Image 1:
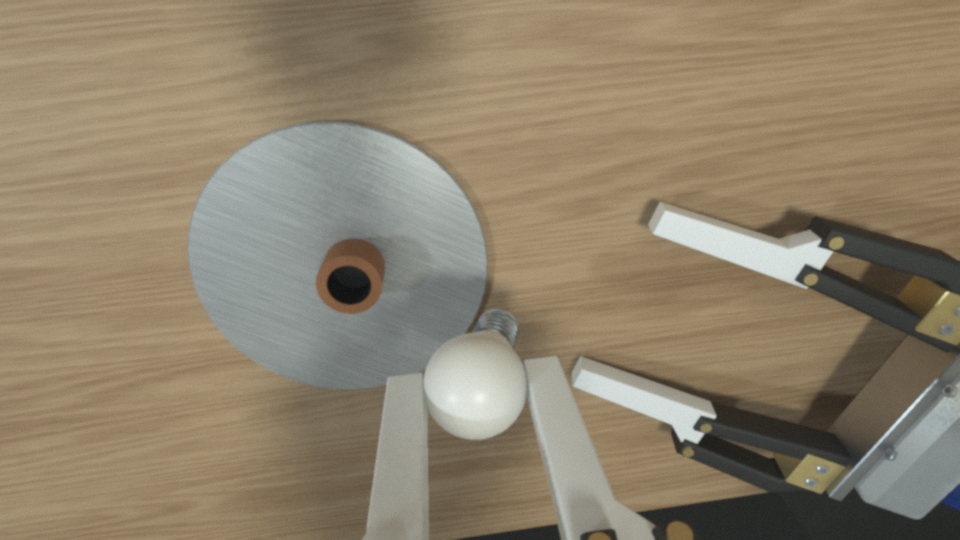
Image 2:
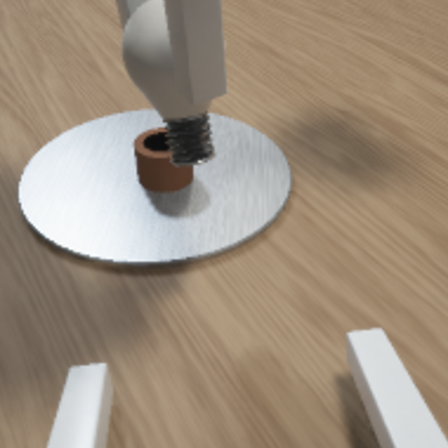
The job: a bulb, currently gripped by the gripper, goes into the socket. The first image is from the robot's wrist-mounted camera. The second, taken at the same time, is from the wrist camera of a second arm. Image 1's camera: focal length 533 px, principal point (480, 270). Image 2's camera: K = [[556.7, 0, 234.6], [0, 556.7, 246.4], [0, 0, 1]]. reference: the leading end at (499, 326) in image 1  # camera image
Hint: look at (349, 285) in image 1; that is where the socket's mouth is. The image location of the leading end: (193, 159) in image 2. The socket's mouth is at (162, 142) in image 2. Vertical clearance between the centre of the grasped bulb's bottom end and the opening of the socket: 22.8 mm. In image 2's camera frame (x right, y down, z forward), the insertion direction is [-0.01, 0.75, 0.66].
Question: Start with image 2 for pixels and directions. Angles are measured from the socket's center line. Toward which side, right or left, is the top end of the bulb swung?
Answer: left
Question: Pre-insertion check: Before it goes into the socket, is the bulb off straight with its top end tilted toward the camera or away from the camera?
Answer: Its top end is tilted 18° away from the camera.
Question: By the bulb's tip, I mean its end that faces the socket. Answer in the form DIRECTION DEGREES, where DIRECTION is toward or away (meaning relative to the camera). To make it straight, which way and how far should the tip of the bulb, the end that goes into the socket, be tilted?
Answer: away 18
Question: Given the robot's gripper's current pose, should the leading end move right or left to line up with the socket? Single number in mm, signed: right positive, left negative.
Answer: -10
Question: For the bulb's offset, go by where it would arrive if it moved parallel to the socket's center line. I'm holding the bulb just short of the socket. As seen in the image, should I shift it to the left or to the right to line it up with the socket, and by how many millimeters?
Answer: To the left, 10 mm
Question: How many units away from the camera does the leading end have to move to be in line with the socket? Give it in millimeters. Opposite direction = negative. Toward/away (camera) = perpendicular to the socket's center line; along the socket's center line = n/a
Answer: 50
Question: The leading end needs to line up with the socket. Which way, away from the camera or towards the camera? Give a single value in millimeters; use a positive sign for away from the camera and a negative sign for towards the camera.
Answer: 50
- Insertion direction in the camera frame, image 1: [-0.09, -0.42, 0.90]
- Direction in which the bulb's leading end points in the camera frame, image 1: [0.24, -0.43, 0.87]
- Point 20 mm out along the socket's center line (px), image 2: (158, 94)
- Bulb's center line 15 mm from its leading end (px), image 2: (184, 109)
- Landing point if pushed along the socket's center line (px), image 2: (196, 219)
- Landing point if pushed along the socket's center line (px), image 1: (491, 293)
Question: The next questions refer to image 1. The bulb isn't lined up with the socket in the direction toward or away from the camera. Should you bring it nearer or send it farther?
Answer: Nearer
